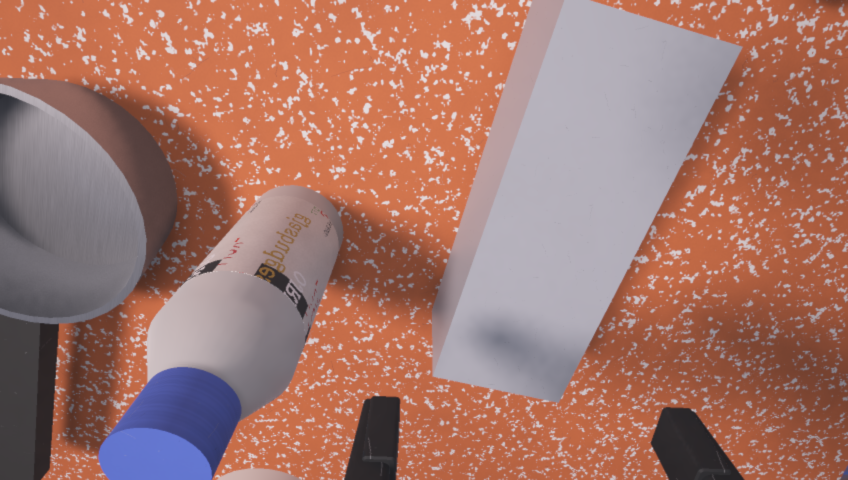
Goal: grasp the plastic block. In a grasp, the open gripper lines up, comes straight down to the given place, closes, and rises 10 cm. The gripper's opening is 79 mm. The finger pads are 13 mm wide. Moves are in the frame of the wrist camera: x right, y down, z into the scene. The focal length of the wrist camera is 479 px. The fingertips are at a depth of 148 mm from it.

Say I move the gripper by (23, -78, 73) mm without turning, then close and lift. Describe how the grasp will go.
It's held firmly, and lifts cleanly.

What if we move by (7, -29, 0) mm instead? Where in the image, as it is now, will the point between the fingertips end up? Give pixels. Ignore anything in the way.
(550, 326)

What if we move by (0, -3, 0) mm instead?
(528, 411)

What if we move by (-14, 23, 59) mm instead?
(465, 423)

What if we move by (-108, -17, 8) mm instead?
(190, 358)
